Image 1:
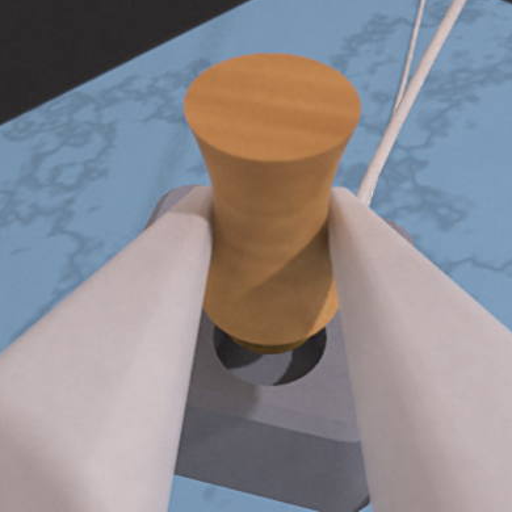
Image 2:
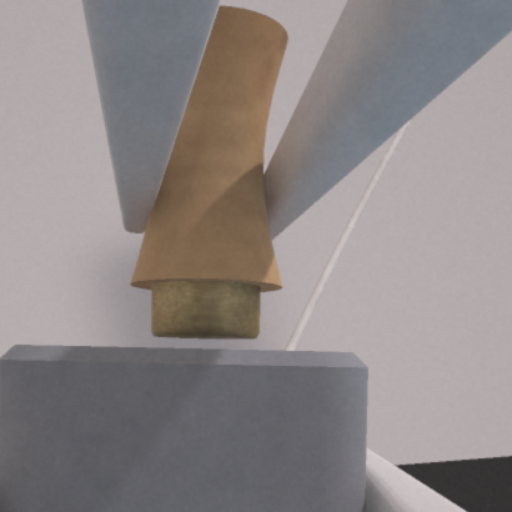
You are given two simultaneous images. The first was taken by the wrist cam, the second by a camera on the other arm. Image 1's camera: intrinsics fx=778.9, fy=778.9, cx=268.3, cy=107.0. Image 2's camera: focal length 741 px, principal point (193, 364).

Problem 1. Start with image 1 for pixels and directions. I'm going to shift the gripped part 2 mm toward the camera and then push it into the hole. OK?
Yes. It's already straight, so go ahead.
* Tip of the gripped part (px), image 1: (269, 313)
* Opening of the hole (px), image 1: (269, 334)
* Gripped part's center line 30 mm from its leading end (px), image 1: (271, 156)
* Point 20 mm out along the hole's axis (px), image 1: (271, 238)
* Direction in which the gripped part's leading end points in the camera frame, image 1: [-0.01, 0.78, 0.63]
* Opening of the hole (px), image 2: (209, 350)
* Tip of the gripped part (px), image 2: (205, 337)
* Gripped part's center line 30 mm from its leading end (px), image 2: (210, 103)
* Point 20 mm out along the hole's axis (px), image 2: (213, 190)
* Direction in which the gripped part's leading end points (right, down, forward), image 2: [-0.02, 1.00, 0.00]
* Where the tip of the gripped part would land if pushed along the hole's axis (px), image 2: (204, 350)
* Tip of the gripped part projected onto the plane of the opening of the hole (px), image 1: (269, 320)
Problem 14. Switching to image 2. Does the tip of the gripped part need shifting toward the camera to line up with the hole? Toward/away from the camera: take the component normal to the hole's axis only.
Yes
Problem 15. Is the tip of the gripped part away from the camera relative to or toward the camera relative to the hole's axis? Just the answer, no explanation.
Away
